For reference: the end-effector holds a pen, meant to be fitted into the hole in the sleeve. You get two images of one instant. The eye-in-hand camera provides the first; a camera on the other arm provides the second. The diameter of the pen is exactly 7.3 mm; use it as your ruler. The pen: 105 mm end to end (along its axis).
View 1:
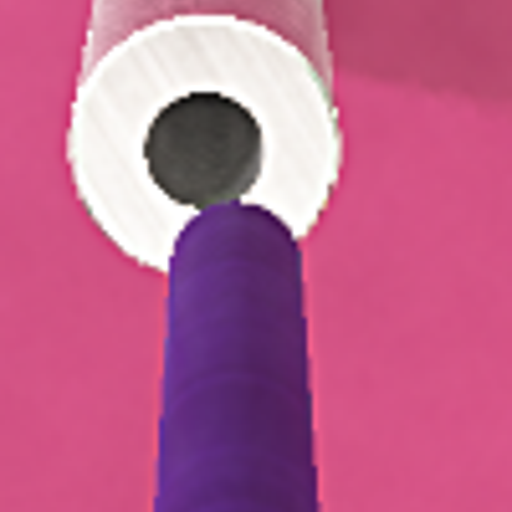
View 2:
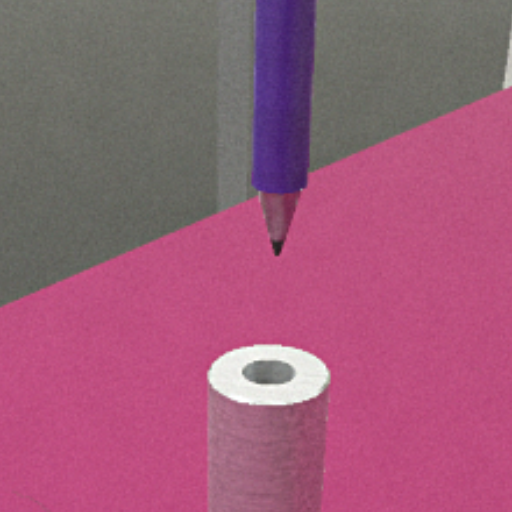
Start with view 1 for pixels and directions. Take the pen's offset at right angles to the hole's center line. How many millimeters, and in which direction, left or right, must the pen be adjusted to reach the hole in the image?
1.9 mm, left

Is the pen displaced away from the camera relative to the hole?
No

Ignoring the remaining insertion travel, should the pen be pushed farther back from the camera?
Yes.

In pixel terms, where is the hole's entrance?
[204, 151]

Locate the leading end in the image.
[235, 212]

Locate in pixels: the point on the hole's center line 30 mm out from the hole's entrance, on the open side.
[201, 300]

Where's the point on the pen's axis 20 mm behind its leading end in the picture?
[236, 324]

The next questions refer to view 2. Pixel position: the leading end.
[277, 254]

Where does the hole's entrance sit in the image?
[269, 372]

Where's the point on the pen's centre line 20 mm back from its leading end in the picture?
[282, 104]

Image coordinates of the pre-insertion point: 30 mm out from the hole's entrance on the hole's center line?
[276, 163]

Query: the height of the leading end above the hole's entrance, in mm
16.7

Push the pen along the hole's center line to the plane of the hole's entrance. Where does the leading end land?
[273, 365]

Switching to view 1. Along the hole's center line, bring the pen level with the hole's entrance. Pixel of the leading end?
[235, 136]
